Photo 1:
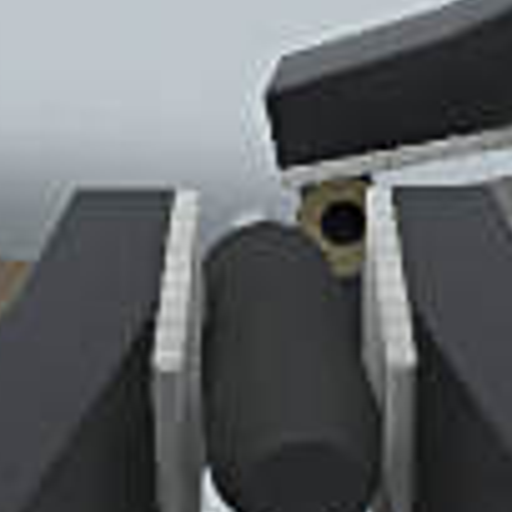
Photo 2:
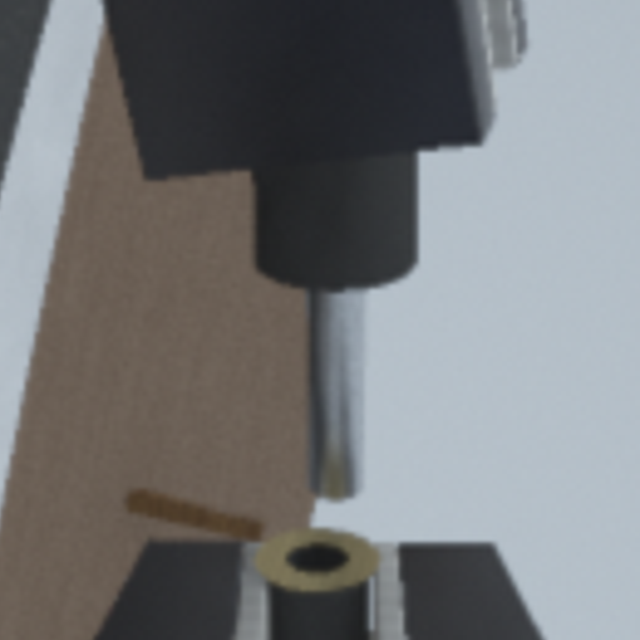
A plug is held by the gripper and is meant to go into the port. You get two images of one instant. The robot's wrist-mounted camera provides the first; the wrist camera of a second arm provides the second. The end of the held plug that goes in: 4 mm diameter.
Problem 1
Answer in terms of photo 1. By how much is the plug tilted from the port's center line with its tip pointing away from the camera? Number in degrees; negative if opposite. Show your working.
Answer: If it were straight, the plug would be seen about 15° from end-on
It's seen about 15° from end-on
Its rear end leans 15 - 15 = 0°
So: 0
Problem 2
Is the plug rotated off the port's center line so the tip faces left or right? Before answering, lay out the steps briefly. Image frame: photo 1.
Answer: Tip at (254, 229)
50 mm back along its center line: (295, 440)
If it were straight, that would be at (260, 451)
The difference has a component of 35.9 px right
At about 16.65 px/mm, that's 35.9 / 16.65 = 2.2 mm
Its rear end leans asin(2.2 / 50) = 3° that way, so its tip points left
So: left
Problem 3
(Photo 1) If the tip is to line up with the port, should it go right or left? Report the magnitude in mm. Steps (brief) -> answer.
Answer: Tip at (254, 229), port at (343, 223)
Gap along the axis ≈ 1.0 mm
Pushed straight in, it lands at (254, 226)
Its miss has a component of 88.6 px left
Scale that way ≈ 11.4 px/mm
Offset = 88.6 / 11.4 = 7.8 mm
So: 7.8 mm right
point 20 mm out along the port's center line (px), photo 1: (357, 291)
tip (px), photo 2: (336, 493)
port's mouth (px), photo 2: (317, 558)
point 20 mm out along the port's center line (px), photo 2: (313, 282)
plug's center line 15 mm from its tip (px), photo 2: (336, 300)
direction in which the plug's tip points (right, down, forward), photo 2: [0.00, 0.87, 0.50]
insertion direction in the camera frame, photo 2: [0.01, 0.89, 0.46]
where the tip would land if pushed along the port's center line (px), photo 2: (336, 505)
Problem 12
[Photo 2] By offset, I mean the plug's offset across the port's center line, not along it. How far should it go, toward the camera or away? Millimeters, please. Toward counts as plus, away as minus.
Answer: +7.7 mm
